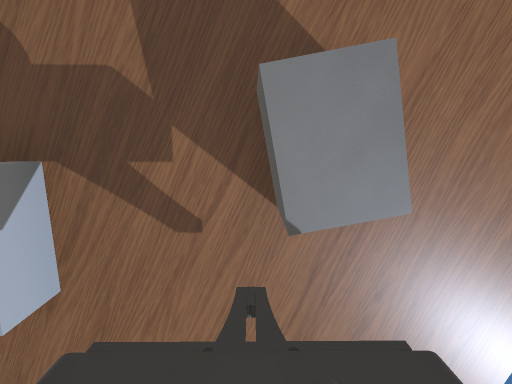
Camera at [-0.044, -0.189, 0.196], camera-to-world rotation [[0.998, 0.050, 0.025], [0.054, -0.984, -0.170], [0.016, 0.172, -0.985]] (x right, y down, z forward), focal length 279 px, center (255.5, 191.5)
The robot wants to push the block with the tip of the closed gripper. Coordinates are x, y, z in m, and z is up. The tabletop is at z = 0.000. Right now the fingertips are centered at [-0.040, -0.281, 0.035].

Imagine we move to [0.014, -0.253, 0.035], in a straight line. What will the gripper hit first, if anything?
Nothing
